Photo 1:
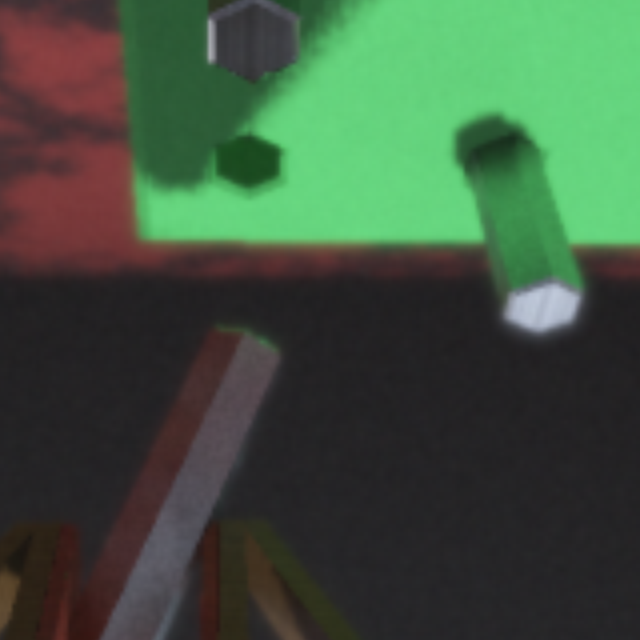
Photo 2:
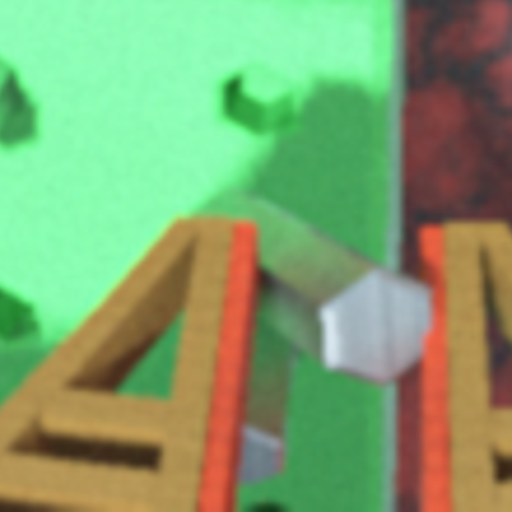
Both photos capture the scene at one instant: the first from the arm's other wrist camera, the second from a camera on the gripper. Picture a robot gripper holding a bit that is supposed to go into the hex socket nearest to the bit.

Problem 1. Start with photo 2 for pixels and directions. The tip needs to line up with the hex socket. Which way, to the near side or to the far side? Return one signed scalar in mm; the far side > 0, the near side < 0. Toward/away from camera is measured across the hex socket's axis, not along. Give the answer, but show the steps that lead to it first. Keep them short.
Photo 2: tip at [229, 230], hex socket at [257, 105]
Photo 1: tip at [249, 345], hex socket at [248, 166]
Let g be the gap along the axis, d the offset away from photo 2's camera, and s the offset to the right in photo 2
s ≈ 0.0 mm
In photo 2 it looks 11.0 mm out along the axis: 0.43 g + 0.9 d = 11.0
In photo 1 it looks 16.6 mm out along the axis: 0.64 g - 0.75 d - 0.16 s = 16.6
Solving: g = 25.8 mm, d = -0.1 mm
So: 0.1

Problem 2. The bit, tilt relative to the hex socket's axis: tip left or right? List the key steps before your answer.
Tip at [229, 230]
30 mm back along its center line: [379, 327]
If it were straight, that would be at [178, 456]
The difference has a component of 167.5 px right
At about 16.77 px/mm, that's 167.5 / 16.77 = 10.0 mm
Its tail end leans asin(10.0 / 30) = 19° that way, so its tip points left
So: Left

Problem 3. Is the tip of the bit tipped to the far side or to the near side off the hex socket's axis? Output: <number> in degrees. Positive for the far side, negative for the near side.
22
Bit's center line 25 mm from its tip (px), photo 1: [129, 603]
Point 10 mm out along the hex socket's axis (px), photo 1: [248, 228]
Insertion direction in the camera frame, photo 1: [0.00, -0.70, 0.72]
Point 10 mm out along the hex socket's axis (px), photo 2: [247, 148]
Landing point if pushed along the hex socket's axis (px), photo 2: [256, 105]
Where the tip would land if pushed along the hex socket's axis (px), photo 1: [248, 166]
